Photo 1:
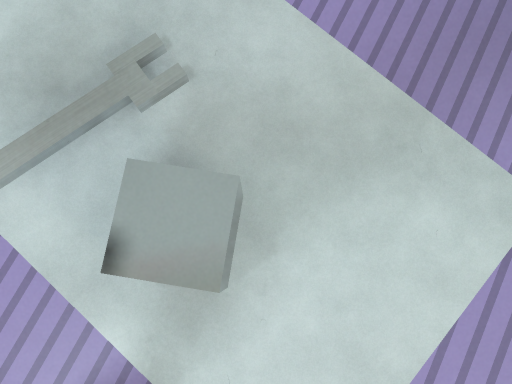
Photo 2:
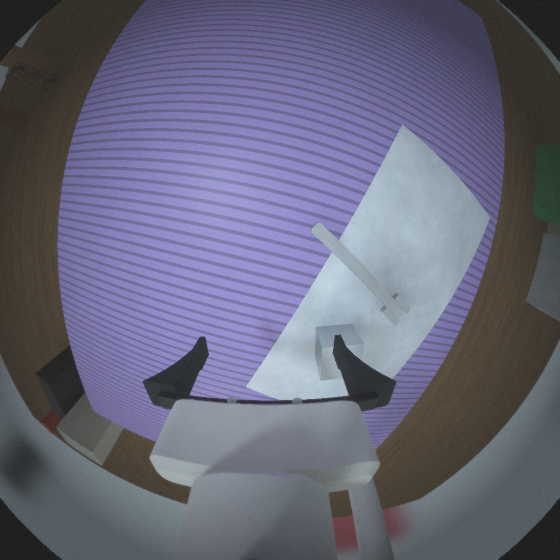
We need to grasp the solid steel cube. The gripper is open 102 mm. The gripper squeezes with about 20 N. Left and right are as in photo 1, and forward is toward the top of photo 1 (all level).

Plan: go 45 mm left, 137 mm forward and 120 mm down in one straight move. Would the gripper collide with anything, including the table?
Yes.
